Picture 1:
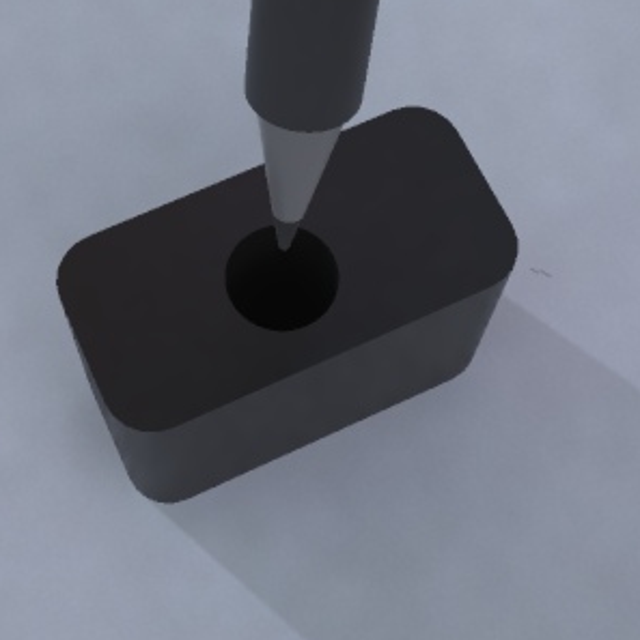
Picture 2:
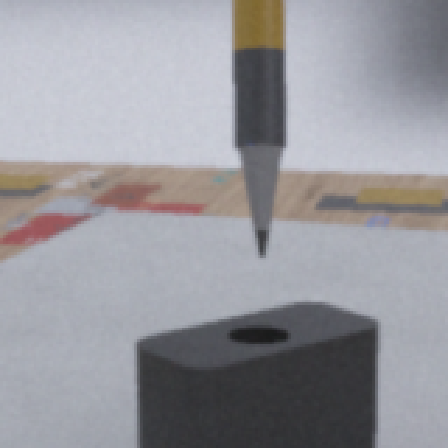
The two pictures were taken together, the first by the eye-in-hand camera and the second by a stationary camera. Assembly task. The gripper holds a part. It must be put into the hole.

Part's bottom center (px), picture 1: (283, 245)
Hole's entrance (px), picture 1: (281, 277)
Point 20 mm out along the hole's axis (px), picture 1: (284, 225)
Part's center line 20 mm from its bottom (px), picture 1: (296, 145)
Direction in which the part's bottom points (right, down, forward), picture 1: [-0.06, 0.67, 0.74]
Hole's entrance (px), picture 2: (259, 335)
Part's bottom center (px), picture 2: (262, 257)
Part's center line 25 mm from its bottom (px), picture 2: (260, 165)
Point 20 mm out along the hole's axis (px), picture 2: (259, 264)
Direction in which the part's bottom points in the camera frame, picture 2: [0.01, 0.99, -0.11]
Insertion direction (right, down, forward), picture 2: [0.01, 0.98, 0.19]
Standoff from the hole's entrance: 22.9 mm
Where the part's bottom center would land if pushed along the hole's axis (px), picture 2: (262, 339)
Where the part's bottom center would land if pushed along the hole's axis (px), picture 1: (280, 303)

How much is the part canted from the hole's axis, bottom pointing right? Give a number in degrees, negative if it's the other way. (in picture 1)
-3

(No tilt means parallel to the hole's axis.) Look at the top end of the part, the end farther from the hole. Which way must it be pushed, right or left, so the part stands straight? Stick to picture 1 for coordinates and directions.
Left

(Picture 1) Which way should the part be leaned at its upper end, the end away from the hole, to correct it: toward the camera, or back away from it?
Toward the camera

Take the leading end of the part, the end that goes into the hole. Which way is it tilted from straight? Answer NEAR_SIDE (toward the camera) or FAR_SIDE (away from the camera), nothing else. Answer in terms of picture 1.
NEAR_SIDE

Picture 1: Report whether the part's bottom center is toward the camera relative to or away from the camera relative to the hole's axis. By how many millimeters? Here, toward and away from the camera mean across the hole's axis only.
4.2 mm toward

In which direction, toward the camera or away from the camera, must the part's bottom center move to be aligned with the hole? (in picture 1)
Away

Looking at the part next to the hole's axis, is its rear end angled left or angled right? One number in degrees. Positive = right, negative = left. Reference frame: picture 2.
-1

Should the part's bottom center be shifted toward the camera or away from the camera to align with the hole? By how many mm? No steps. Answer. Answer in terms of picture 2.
4.1 mm away

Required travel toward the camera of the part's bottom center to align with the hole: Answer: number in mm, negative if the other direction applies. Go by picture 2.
-4.1

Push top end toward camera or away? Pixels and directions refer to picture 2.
toward

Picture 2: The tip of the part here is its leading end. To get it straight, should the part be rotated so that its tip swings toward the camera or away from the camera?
Away from the camera
